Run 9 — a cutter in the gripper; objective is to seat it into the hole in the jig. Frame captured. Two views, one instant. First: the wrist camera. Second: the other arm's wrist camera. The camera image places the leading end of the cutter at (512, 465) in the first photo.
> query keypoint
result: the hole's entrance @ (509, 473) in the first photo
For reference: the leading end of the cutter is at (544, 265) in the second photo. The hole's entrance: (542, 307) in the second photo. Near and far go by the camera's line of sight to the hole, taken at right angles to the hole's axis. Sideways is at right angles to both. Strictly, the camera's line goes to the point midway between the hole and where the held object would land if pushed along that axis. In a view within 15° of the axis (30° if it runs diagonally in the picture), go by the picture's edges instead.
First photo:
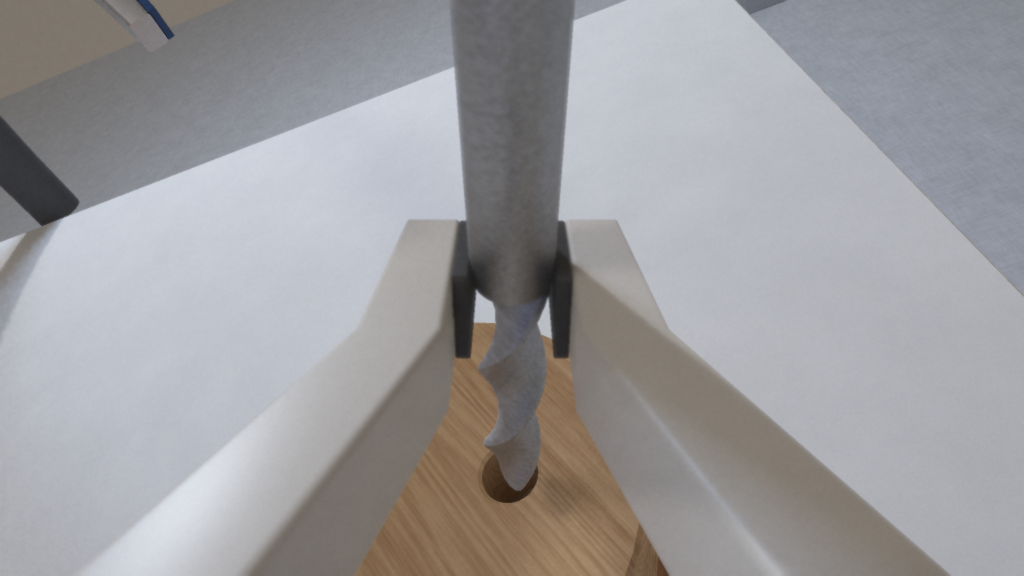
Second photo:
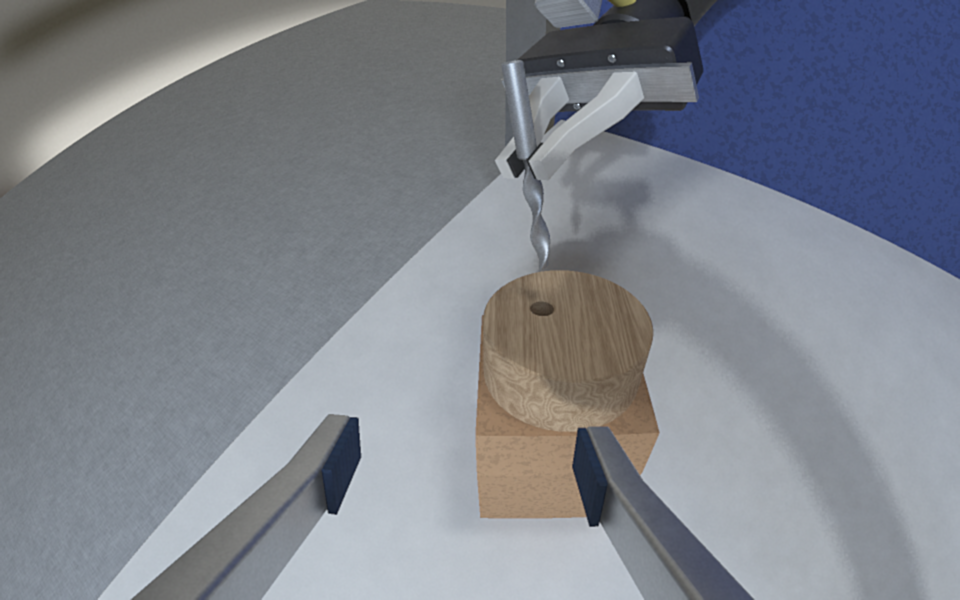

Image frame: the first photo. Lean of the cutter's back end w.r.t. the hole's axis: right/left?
Right

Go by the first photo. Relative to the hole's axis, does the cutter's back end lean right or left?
Right

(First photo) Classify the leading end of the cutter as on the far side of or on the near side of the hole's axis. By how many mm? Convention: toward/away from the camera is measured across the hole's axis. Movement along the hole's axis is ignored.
9.3 mm to the near side

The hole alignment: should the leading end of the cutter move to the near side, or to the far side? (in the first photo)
Far side

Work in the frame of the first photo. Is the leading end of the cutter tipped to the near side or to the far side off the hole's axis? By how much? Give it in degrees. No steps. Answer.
7° to the far side

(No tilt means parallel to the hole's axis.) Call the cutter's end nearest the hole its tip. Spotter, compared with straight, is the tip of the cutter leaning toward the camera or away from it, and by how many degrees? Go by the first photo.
Away from the camera, 7°

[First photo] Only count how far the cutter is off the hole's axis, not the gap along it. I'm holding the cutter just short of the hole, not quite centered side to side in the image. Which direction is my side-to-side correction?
Leftward.

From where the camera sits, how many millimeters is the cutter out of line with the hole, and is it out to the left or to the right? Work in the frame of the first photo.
1.3 mm, to the right
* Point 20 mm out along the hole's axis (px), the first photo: (485, 434)
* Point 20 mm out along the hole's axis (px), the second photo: (544, 277)
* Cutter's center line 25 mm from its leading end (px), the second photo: (537, 221)
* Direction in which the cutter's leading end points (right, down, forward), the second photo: [0.18, 0.87, 0.46]
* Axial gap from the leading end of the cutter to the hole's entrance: 21.0 mm
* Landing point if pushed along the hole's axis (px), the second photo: (541, 297)
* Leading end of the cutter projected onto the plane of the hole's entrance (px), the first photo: (534, 504)
